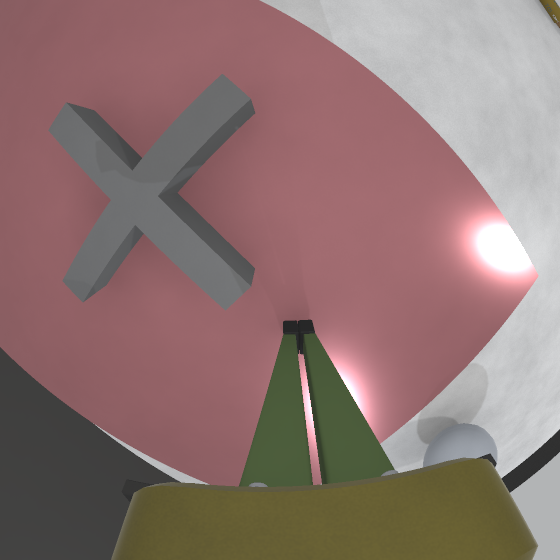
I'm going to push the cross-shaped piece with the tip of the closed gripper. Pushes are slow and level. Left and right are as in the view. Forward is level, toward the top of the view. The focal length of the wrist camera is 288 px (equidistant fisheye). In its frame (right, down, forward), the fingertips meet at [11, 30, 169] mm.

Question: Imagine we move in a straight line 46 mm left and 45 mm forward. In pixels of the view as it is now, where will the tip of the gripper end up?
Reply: [213, 258]

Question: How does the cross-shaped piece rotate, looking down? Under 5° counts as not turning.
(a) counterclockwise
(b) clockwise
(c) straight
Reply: c
